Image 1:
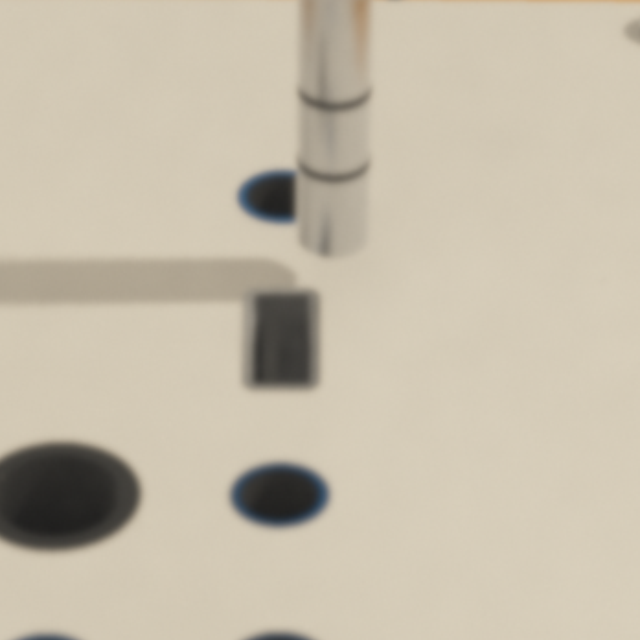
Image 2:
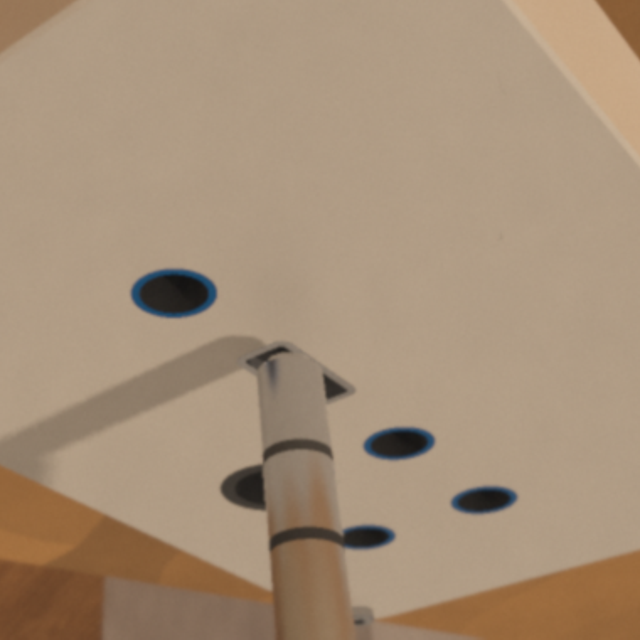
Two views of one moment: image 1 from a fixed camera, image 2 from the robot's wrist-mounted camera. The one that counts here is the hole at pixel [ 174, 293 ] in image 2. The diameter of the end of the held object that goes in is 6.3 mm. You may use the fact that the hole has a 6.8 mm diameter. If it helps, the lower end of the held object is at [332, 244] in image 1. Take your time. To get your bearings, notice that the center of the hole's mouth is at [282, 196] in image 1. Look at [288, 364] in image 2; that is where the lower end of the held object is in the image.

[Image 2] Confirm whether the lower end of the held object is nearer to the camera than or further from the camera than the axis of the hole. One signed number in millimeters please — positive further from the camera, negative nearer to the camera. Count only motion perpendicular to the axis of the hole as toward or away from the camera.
+7.0
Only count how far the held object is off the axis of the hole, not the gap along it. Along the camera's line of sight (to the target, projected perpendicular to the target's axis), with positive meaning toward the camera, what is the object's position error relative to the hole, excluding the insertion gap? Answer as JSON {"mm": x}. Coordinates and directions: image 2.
{"mm": -7.0}
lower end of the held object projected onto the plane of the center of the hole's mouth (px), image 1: [332, 279]
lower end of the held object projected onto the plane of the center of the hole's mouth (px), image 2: [284, 329]
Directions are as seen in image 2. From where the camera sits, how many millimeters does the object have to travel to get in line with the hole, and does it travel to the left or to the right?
10.7 mm, to the left
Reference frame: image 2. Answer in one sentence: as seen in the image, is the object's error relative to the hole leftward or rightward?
Its error is rightward.
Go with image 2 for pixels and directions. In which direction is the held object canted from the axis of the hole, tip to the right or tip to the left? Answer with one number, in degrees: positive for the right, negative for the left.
0
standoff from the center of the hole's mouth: 3.9 mm
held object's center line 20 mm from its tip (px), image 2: [310, 586]
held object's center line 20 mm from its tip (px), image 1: [334, 56]
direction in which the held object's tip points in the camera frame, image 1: [-0.07, 0.79, 0.60]
